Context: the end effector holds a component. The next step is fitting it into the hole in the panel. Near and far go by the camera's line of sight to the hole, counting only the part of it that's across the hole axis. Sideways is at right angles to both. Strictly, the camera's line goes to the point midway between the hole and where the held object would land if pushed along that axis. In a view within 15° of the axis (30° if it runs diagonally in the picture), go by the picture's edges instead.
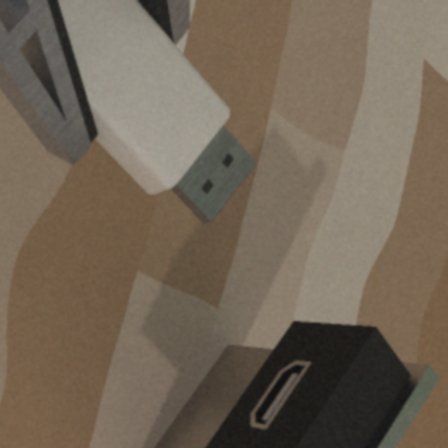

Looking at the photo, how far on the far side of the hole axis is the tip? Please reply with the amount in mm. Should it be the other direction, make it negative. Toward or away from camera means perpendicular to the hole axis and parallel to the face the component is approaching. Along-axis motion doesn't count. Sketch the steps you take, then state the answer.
Tip at [228, 194], hole at [277, 393]
Gap along the axis ≈ 34.4 mm
Pushed straight in, it lands at [331, 331]
Its miss has a component of 13.7 px away from the camera
Scale that way ≈ 2.88 px/mm
Offset = 13.7 / 2.88 = 4.8 mm
Answer: 4.8
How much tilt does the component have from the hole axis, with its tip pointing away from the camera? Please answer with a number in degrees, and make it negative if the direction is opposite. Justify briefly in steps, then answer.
If it were straight, the component would be seen about 67° from end-on
It's seen about 75° from end-on
Its rear end leans 75 - 67 = 8° away from the camera, so its tip points toward the camera
Answer: -8
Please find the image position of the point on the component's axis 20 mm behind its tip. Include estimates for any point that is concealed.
[144, 102]
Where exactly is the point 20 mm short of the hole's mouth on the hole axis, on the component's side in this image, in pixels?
[215, 321]
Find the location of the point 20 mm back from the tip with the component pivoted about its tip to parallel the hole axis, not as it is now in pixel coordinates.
[154, 98]
